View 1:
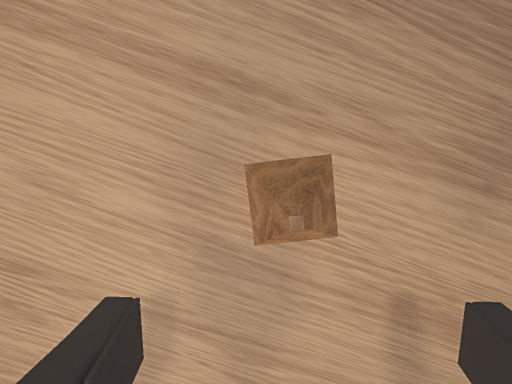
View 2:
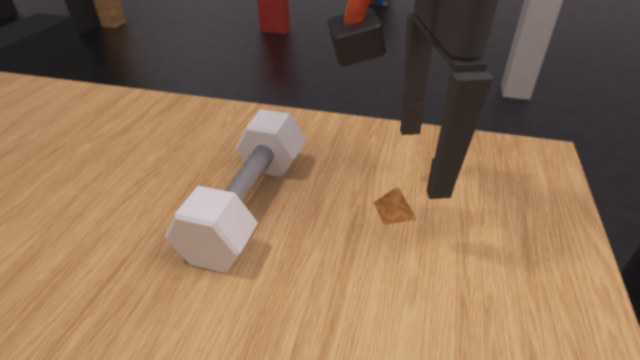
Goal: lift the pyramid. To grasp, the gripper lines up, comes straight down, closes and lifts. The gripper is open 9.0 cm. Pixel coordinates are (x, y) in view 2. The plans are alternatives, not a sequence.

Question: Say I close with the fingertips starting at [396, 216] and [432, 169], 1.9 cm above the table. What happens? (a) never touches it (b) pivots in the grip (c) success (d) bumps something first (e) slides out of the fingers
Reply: e

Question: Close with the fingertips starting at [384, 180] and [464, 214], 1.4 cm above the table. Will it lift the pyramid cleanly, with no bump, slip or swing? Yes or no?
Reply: No
